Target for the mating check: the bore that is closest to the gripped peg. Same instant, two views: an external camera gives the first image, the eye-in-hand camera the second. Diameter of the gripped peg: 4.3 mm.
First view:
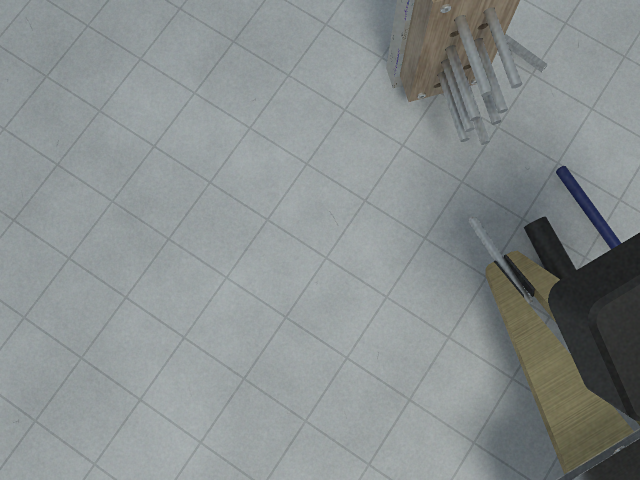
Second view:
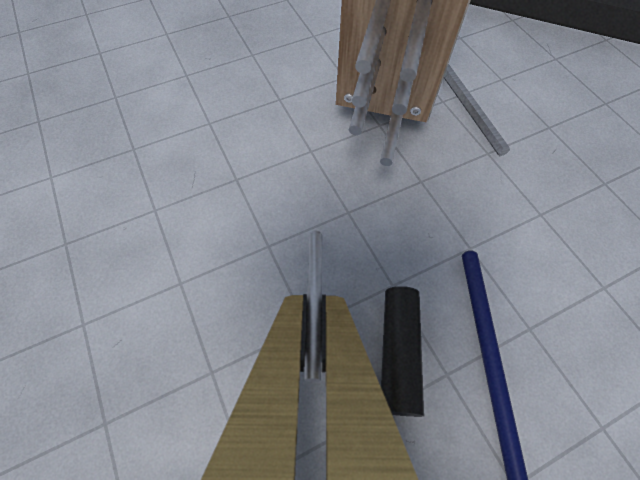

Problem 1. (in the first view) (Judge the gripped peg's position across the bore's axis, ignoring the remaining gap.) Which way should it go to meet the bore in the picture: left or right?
Right
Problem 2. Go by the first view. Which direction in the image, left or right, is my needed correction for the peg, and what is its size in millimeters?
Right, 5.3 mm
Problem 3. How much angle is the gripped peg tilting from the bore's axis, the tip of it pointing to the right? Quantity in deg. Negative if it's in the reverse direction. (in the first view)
-15
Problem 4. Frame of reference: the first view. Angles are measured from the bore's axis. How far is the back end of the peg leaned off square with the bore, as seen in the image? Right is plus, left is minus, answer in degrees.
15°
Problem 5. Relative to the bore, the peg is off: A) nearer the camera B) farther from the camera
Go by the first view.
B
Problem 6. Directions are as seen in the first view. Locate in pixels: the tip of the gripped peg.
[470, 217]
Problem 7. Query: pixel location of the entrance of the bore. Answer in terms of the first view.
[438, 85]
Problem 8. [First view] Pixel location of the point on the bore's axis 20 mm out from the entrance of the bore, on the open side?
[451, 124]
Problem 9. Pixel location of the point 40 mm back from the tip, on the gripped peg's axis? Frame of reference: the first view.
[521, 292]
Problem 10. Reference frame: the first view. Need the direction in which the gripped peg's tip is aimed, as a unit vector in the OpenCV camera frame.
[-0.49, -0.82, 0.29]
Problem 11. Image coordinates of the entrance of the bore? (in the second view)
[370, 89]
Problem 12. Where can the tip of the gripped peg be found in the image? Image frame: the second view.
[315, 231]
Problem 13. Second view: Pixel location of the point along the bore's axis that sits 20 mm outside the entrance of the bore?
[359, 127]
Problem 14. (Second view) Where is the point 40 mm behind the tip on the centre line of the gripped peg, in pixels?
[313, 358]
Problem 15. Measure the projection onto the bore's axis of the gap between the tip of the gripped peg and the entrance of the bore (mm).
63.7 mm
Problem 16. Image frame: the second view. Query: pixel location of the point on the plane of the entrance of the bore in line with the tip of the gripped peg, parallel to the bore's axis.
[357, 92]
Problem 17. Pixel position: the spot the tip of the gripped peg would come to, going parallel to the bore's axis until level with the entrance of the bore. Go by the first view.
[427, 90]
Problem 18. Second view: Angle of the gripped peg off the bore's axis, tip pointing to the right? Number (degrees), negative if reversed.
-13
